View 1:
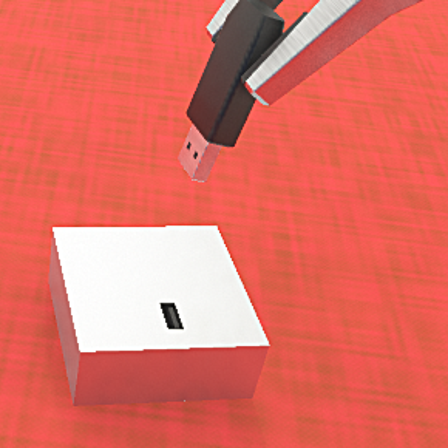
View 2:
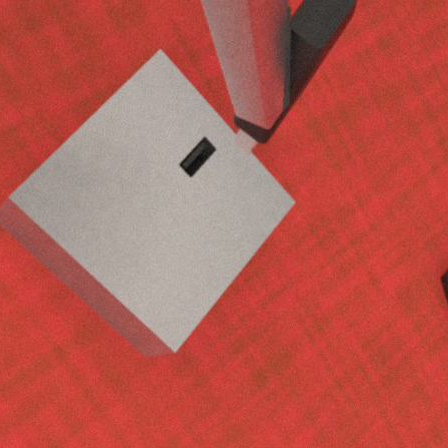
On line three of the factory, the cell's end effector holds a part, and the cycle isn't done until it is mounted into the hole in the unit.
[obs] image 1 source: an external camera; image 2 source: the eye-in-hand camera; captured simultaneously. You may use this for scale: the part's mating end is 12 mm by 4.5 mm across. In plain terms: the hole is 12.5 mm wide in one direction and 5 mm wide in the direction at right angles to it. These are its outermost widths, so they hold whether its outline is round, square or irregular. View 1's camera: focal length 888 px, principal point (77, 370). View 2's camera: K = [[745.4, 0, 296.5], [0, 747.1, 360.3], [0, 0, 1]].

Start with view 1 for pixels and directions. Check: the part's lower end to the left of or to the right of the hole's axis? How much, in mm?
left, 3.1 mm
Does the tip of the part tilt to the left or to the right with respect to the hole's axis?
left
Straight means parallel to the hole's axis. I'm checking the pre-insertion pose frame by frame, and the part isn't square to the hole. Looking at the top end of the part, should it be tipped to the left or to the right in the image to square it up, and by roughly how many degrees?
To the left, about 11.9°
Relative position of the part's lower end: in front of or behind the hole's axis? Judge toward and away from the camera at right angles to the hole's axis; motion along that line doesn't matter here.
behind
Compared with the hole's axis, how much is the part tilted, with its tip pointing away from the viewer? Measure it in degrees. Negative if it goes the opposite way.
-9.2
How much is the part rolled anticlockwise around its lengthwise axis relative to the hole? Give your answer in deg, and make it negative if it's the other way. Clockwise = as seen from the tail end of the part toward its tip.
5.2
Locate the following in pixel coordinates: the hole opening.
(171, 316)
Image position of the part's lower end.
(191, 170)
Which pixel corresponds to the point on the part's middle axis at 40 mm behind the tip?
(254, 27)
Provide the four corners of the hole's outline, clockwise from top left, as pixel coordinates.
(159, 303), (174, 302), (184, 329), (168, 330)
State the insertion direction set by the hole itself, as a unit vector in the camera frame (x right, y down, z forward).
[-0.09, 0.72, 0.69]
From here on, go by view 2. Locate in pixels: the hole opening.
(197, 156)
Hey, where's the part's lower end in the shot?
(254, 129)
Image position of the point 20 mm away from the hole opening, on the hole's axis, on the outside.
(231, 134)
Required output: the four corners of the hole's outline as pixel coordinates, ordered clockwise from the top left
(204, 135), (217, 149), (191, 178), (178, 164)
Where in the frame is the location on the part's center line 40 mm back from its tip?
(315, 26)
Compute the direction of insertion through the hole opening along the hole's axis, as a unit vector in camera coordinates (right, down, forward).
[-0.54, 0.05, 0.84]
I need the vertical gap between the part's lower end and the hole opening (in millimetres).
43.7 mm
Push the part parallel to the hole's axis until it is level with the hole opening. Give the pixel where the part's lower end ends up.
(175, 179)
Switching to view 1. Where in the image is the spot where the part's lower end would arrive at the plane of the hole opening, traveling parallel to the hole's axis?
(165, 295)
